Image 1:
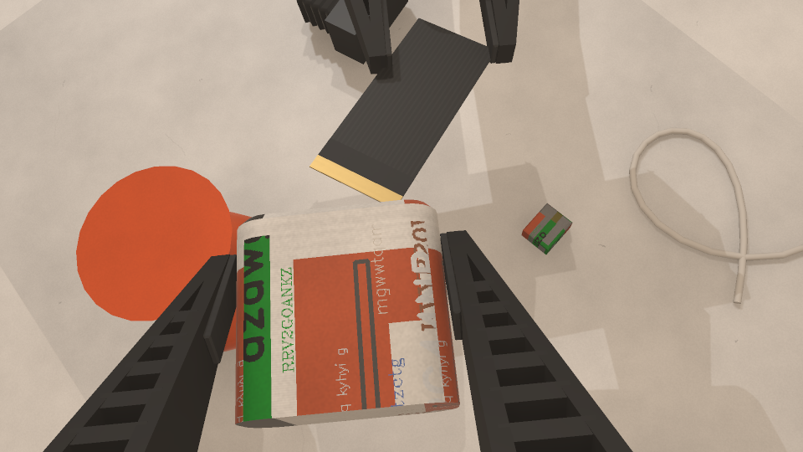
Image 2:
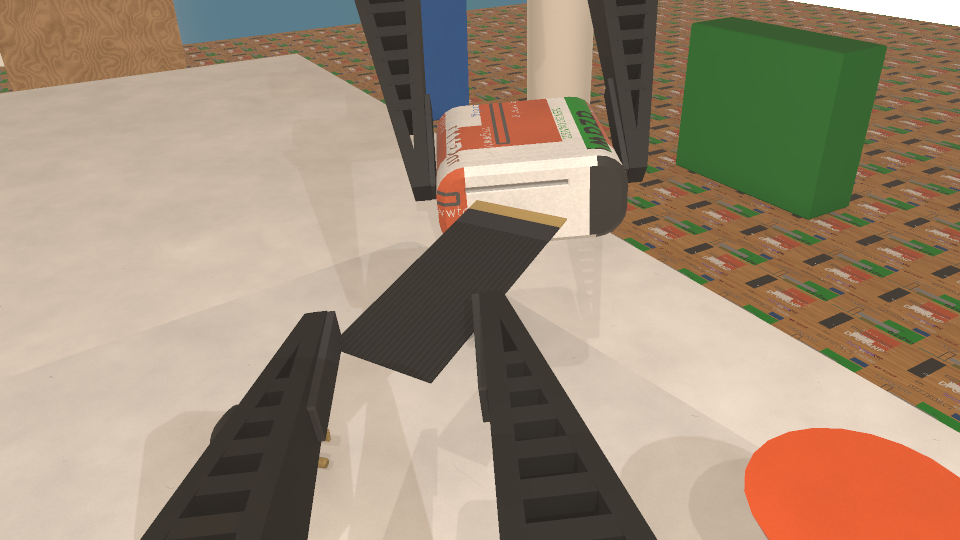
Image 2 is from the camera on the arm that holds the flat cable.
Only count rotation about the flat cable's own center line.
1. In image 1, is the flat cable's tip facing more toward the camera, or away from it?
toward
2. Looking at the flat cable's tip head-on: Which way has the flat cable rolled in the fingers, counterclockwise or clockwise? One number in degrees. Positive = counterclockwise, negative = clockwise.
-2
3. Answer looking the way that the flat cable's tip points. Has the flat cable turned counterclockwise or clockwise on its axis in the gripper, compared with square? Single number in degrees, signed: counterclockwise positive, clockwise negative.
2
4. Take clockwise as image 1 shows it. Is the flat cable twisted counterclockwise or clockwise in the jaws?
clockwise
